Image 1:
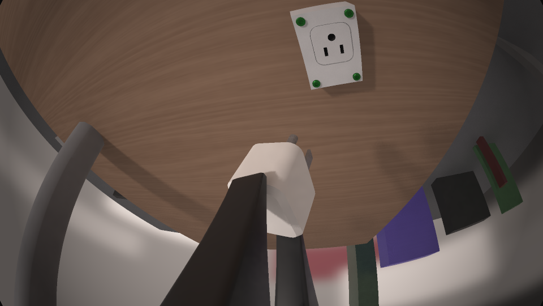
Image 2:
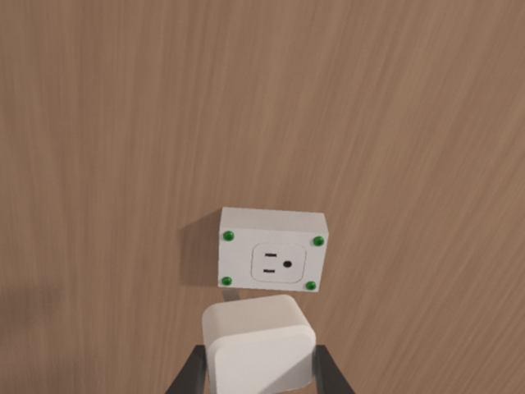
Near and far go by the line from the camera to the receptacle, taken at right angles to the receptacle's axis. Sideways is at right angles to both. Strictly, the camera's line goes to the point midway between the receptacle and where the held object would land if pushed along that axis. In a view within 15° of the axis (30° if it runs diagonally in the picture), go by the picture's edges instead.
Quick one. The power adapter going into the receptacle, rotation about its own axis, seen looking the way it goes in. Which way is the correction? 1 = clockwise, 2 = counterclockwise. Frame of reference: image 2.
1
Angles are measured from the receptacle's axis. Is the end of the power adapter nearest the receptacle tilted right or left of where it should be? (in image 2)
left
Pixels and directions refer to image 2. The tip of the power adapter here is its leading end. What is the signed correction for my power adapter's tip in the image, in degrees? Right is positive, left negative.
13°
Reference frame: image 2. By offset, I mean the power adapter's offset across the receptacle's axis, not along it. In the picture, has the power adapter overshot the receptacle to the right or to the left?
It has overshot to the left.
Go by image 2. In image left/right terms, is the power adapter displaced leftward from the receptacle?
Yes
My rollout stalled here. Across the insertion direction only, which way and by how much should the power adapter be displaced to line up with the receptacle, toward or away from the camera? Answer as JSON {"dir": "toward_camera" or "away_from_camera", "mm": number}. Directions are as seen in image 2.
{"dir": "away_from_camera", "mm": 39}
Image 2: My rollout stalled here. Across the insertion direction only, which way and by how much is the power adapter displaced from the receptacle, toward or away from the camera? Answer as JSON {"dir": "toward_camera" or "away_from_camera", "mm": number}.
{"dir": "toward_camera", "mm": 39}
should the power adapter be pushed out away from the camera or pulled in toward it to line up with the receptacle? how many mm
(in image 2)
pushed out away from the camera, 39 mm
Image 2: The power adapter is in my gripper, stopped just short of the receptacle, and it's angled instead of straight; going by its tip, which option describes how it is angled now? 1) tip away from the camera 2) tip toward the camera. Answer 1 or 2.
1
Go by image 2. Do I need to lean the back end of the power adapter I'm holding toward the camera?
No.
